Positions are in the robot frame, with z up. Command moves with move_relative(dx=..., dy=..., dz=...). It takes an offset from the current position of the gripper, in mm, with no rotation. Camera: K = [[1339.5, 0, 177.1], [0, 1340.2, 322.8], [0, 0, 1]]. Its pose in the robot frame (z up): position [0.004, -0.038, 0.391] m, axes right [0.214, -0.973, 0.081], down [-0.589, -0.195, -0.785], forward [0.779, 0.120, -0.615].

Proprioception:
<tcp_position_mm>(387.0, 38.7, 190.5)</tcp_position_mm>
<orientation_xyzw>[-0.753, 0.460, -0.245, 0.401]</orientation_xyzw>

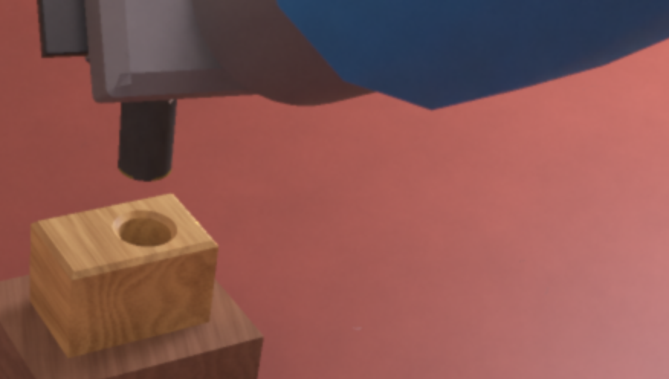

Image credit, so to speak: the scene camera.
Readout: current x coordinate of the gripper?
387.0 mm
